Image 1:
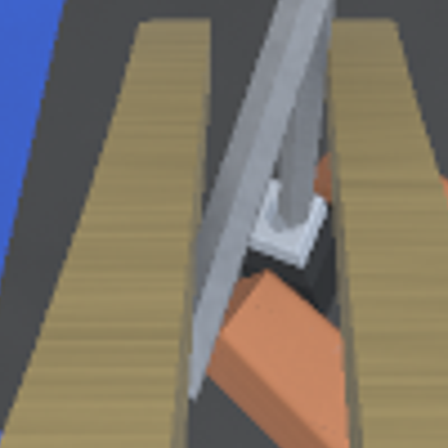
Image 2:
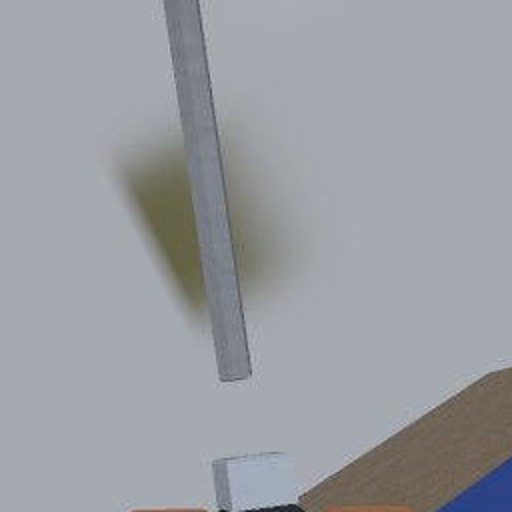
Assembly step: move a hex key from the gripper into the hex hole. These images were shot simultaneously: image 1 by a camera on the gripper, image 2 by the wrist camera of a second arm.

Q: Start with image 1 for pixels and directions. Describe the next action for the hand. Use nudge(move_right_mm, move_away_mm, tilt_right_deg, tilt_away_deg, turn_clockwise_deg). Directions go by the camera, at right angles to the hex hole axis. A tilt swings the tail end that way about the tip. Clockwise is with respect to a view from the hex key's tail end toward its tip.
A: nudge(-1.3, 3.0, -4, 9, 4)
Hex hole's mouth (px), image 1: (283, 214)
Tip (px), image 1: (294, 211)
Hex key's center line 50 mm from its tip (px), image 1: (303, 95)
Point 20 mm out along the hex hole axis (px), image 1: (262, 154)
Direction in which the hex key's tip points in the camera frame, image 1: [-0.02, 0.41, 0.91]
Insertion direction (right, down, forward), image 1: [0.10, 0.51, 0.85]
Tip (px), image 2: (236, 379)
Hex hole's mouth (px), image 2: (250, 455)
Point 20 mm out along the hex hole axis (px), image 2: (227, 273)
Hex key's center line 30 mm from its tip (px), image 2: (193, 83)
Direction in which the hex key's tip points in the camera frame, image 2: [0.16, 0.97, 0.15]
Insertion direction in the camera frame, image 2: [0.12, 0.99, -0.01]
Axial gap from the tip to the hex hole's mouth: 8 mm
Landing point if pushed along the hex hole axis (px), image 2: (246, 457)
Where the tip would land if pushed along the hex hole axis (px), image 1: (302, 234)
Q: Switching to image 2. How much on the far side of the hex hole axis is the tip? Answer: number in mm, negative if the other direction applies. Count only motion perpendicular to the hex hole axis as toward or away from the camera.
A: -3
